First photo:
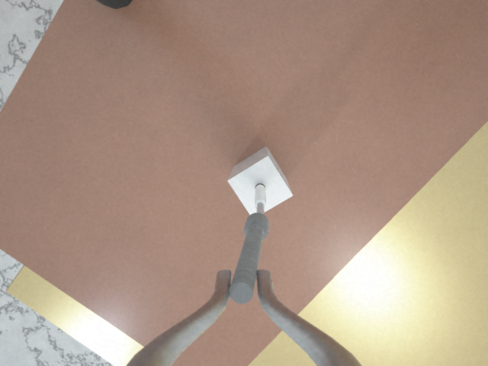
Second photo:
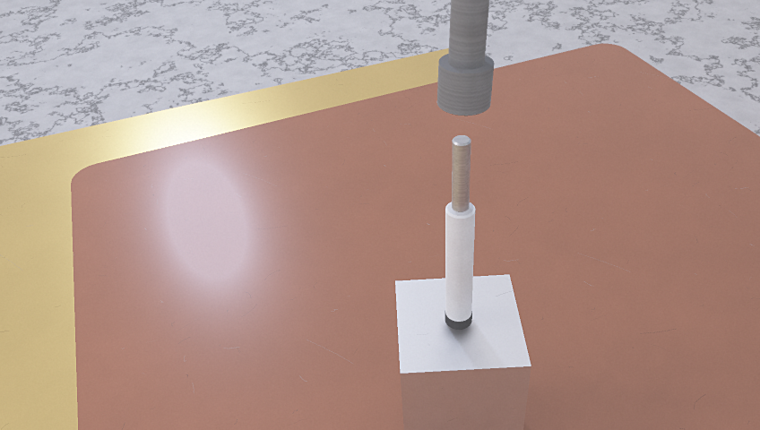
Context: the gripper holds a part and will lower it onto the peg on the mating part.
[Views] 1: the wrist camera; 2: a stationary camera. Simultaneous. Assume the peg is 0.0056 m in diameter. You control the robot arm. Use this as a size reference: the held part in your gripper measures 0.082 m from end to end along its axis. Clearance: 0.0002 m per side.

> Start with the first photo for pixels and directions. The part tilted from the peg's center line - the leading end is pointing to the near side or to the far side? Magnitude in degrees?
0°
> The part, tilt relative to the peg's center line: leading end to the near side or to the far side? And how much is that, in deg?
0°
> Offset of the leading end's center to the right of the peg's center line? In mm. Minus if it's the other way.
-1.9
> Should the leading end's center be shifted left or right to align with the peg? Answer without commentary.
right
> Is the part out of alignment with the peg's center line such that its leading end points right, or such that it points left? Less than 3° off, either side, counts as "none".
right
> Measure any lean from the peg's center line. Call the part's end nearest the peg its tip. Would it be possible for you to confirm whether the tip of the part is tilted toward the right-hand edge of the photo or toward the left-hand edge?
It is tilted toward the right-hand edge.
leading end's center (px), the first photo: [257, 223]
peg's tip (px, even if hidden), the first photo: [260, 217]
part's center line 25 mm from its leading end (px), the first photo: [254, 238]
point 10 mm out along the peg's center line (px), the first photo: [260, 222]
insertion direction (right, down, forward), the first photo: [0.05, -0.23, 0.97]
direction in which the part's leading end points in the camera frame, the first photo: [0.13, -0.22, 0.97]
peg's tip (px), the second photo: [461, 139]
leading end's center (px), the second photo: [463, 103]
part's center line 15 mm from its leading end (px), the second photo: [466, 54]
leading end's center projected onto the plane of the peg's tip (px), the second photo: [463, 135]
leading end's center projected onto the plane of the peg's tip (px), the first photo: [257, 217]
